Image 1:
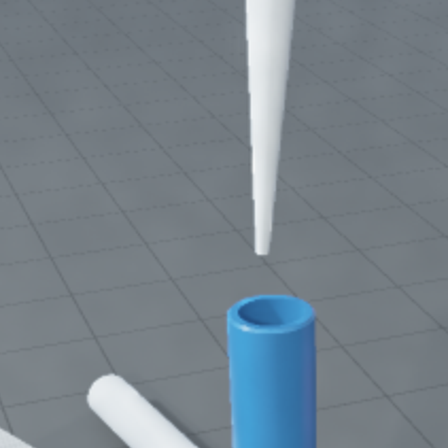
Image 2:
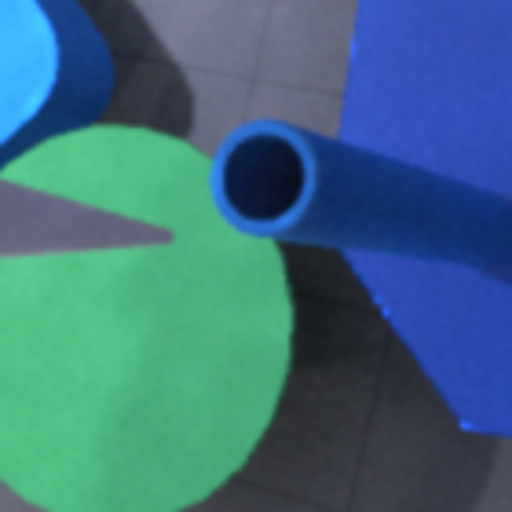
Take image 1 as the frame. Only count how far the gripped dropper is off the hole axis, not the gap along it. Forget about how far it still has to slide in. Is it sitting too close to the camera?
Yes
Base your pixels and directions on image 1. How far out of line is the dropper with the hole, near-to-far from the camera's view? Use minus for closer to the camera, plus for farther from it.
-8.1 mm
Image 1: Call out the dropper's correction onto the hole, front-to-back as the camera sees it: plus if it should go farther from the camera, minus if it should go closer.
+8.1 mm
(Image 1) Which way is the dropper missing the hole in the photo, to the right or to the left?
It's missing it to the left.
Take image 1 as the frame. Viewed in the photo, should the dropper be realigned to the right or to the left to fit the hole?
Right
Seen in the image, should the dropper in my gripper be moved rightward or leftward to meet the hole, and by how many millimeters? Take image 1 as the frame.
Rightward, 0.9 mm
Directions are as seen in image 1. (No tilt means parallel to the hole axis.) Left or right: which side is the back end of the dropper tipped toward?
Right
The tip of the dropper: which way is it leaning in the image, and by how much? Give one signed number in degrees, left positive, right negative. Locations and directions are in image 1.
3.4°
